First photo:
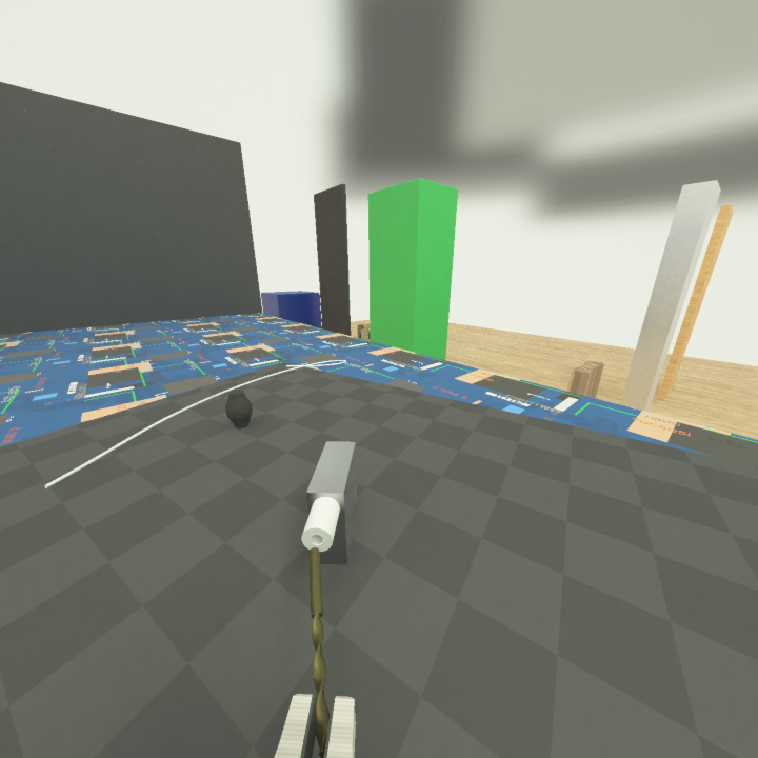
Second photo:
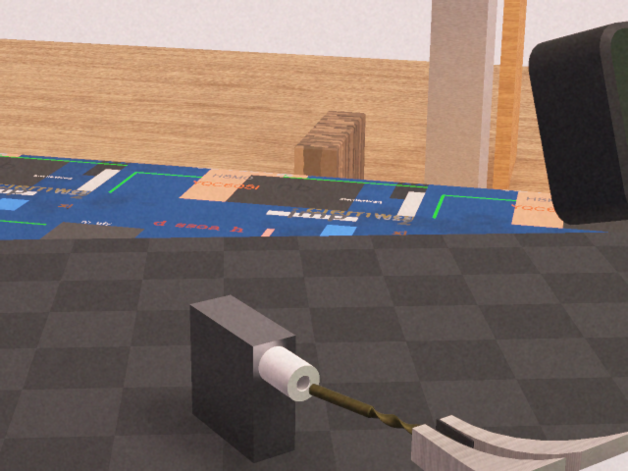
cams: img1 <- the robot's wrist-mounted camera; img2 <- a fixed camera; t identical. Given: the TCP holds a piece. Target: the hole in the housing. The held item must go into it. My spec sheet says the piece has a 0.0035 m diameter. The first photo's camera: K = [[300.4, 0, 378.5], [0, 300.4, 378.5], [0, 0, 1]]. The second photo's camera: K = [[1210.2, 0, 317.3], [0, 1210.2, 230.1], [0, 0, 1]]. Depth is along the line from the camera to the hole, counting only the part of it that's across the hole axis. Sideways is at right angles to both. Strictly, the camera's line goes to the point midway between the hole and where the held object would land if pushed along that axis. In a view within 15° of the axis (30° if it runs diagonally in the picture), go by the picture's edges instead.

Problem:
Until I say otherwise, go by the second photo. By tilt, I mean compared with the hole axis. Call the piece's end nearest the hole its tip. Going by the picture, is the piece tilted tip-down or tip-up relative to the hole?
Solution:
tip-down

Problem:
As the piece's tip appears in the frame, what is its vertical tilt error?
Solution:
Tip tilted down

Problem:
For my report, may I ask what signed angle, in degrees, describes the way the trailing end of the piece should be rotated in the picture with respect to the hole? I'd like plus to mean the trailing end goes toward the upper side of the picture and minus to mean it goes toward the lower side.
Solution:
-10°

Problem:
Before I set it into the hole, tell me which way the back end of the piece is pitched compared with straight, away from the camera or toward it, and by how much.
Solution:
Away from the camera by 13°
